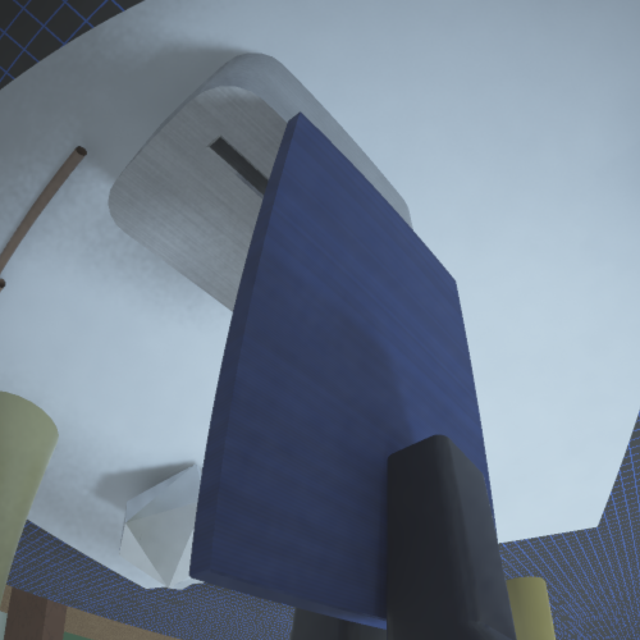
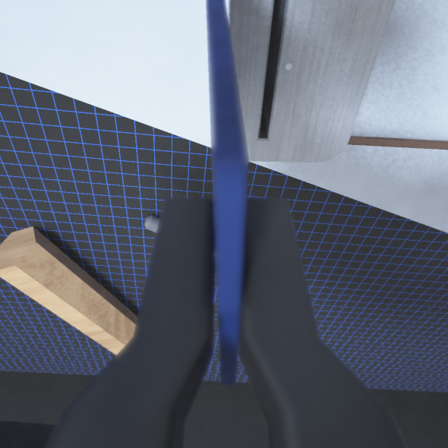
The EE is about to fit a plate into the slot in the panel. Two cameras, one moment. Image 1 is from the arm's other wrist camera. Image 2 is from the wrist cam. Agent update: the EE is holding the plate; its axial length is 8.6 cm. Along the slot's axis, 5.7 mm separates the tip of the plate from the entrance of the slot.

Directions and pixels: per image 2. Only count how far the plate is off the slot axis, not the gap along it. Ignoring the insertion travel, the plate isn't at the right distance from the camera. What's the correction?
Move it farther from the camera.
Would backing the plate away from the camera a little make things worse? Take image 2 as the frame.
No
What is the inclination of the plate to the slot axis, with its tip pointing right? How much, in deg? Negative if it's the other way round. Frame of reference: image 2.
-3.0
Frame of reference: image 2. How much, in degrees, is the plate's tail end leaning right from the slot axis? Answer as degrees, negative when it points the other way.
3.0
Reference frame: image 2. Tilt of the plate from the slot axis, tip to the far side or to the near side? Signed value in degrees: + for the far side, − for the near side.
0.6
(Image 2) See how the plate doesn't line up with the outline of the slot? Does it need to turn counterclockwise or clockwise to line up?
clockwise
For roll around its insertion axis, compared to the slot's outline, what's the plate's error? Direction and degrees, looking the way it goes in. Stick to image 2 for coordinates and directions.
Counterclockwise 1.6°
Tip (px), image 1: (382,205)
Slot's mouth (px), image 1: (300,222)
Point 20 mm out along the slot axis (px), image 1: (295,271)
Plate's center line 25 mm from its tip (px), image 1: (386,276)
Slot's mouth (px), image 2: (272,65)
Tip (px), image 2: (213,56)
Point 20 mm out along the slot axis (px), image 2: (278,99)
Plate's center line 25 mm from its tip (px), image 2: (215,99)
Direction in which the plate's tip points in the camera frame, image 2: [-0.04, -0.74, 0.67]
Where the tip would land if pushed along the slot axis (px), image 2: (213,47)
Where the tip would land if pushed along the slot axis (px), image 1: (381,194)
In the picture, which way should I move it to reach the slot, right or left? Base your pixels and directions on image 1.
left
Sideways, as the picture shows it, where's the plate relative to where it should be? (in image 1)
Too far right
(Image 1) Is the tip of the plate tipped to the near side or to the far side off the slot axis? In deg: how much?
2.6° to the near side
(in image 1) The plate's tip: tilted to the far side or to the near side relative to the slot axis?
Near side
